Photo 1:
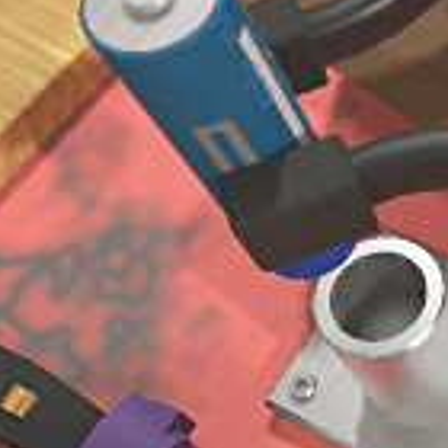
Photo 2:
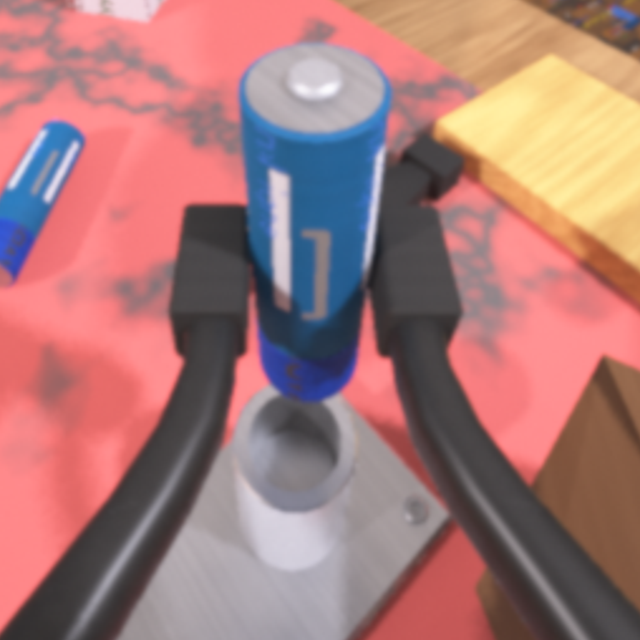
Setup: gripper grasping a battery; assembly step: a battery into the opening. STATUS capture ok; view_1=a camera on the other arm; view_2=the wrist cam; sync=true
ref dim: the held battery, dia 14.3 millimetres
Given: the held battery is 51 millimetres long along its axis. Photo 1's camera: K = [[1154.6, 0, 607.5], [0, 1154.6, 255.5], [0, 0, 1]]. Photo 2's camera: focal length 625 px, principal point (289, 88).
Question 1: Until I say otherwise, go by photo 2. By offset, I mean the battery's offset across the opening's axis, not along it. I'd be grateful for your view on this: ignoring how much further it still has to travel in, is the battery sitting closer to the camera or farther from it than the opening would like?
farther
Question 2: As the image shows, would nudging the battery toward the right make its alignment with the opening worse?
Yes
